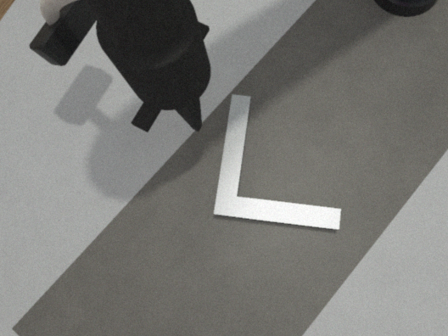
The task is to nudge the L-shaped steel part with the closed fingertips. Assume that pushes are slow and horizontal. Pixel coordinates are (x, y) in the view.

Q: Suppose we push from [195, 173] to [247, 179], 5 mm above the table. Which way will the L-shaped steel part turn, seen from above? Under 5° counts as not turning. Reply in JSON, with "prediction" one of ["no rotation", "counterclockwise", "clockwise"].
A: {"prediction": "no rotation"}
